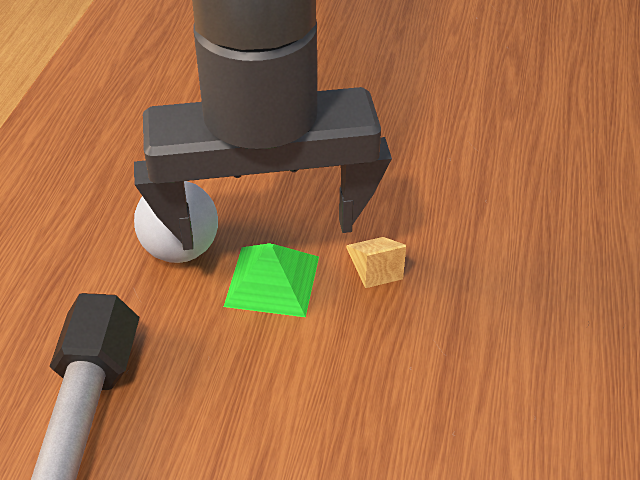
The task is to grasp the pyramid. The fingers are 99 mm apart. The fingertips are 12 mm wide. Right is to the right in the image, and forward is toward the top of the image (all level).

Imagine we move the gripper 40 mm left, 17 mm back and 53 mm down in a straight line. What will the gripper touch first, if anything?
The pyramid
